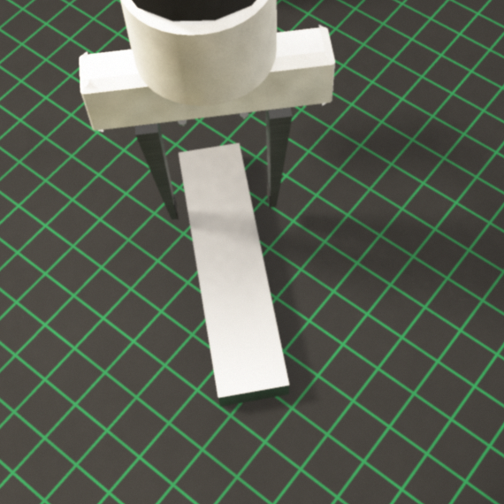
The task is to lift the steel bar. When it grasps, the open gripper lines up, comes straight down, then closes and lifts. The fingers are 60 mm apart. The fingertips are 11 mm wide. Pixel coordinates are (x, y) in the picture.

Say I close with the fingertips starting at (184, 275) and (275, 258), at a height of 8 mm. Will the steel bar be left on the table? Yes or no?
No
